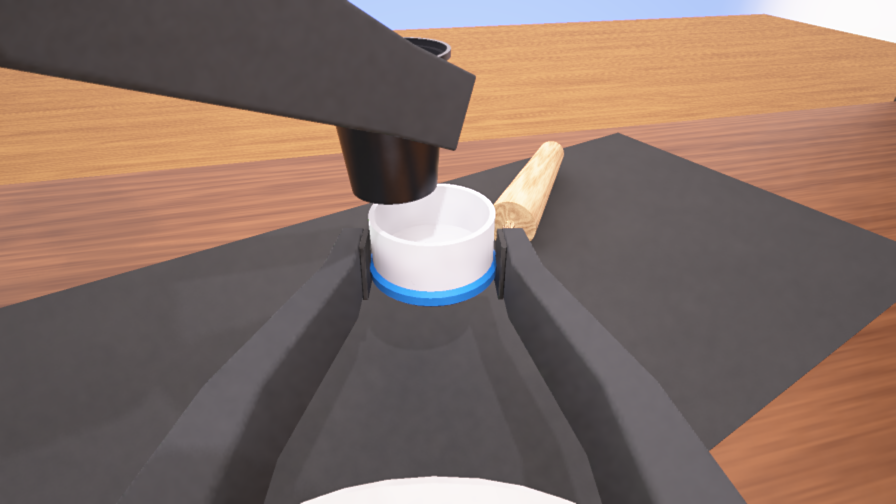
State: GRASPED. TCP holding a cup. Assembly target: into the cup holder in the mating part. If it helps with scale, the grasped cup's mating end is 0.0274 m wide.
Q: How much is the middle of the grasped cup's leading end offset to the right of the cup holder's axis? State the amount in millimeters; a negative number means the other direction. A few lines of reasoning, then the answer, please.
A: Tip at (394, 185), cup holder at (431, 211)
Gap along the axis ≈ 11.6 mm
Pushed straight in, it lands at (397, 216)
Its miss has a component of 34.9 px to the left
Scale that way ≈ 2.98 px/mm
Offset = 34.9 / 2.98 = 11.7 mm
Answer: -11.7
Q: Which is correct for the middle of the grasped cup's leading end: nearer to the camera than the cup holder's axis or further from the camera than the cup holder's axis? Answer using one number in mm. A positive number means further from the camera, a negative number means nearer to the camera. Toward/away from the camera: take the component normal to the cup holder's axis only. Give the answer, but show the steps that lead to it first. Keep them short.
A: Tip at (394, 185), cup holder at (431, 211)
Gap along the axis ≈ 11.6 mm
Pushed straight in, it lands at (397, 216)
Its miss has a component of 3.3 px nearer to the camera
Scale that way ≈ 1.46 px/mm
Offset = 3.3 / 1.46 = 2.3 mm
Answer: -2.3
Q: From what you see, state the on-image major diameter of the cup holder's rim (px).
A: 116 px
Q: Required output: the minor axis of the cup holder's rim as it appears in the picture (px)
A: 57 px
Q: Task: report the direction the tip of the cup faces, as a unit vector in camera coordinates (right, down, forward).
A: [0.03, 0.84, 0.54]
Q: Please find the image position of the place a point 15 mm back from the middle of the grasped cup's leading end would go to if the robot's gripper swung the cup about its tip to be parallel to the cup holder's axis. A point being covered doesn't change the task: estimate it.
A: (391, 140)
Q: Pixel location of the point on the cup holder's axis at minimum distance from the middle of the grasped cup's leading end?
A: (430, 180)
